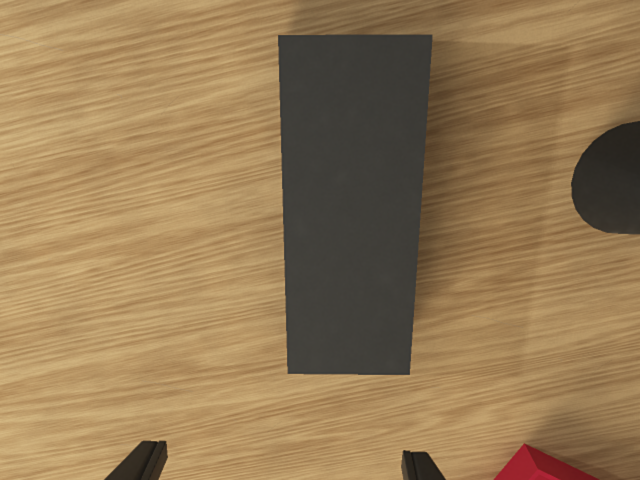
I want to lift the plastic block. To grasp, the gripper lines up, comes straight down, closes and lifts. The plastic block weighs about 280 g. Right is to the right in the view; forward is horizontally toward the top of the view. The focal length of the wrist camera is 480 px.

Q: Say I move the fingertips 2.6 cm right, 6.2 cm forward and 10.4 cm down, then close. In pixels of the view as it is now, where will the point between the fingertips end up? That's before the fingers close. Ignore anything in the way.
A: (354, 187)

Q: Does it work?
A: Yes

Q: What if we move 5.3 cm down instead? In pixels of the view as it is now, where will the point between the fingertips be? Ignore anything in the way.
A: (295, 359)
